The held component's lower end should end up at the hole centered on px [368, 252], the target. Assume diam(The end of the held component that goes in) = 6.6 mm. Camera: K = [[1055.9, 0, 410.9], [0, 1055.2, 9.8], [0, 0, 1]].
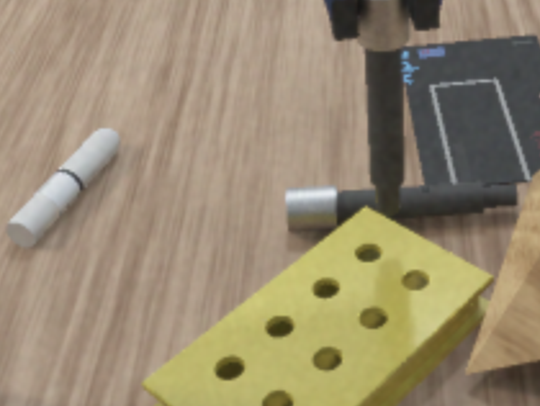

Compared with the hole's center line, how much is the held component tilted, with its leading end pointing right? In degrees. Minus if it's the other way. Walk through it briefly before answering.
Leading end at x=388, y=208
50 mm back along its center line: x=383, y=52
If it were straight, that would be at x=378, y=52
The difference has a component of 4.8 px right
At about 4.04 px/mm, that's 4.8 / 4.04 = 1.2 mm
Its top leans asin(1.2 / 50) = 1° that way, so its leading end points left
So: -1
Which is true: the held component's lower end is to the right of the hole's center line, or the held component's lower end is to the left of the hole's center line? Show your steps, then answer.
Leading end at x=388, y=208, hole at x=368, y=252
Gap along the axis ≈ 13.7 mm
Pushed straight in, it lands at x=390, y=246
Its miss has a component of 22.6 px right
Scale that way ≈ 3.62 px/mm
Offset = 22.6 / 3.62 = 6.2 mm
So: Right
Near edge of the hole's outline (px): x=369, y=262
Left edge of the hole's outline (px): x=355, y=253
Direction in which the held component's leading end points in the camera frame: [0.01, 0.87, 0.50]
